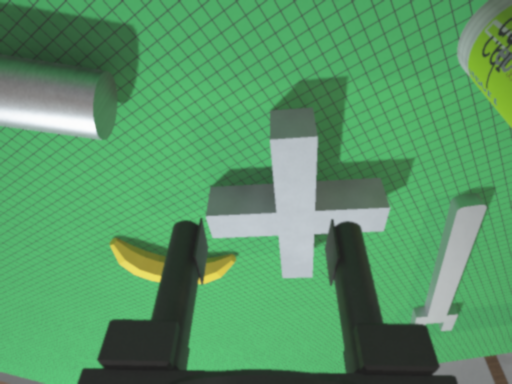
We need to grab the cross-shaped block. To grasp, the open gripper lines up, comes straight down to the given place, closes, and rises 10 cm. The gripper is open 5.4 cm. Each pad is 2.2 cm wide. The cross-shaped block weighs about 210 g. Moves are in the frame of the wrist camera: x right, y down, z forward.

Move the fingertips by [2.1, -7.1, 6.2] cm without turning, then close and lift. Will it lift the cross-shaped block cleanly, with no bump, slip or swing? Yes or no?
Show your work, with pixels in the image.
Open fingertips: [254, 107] and [340, 106]
Their height above the table: 0.7 cm
Way in: clear.
The fingers overlap it by 2.4 cm from their tips.
Width at the pads: 2.7 cm
Once gripped, the pads press on it head-on.
Weight: about 210 g
Center of mass: [294, 208], 8.1 cm horizontally from the middle of where it's gripped
The pads can hold that.
Answer: Yes

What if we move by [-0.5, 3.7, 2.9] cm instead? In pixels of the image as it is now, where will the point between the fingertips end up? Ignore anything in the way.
[255, 297]

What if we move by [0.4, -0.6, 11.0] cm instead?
[266, 207]
